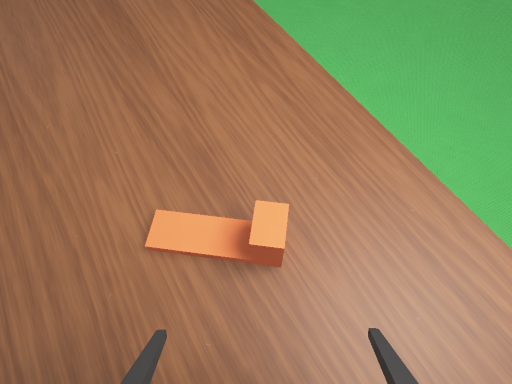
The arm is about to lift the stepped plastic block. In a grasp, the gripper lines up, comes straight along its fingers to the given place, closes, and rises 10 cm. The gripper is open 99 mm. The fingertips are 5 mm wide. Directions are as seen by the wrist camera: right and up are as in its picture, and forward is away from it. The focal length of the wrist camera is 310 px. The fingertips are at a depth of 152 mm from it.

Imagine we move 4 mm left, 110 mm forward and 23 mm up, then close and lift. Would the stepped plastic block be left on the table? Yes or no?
No
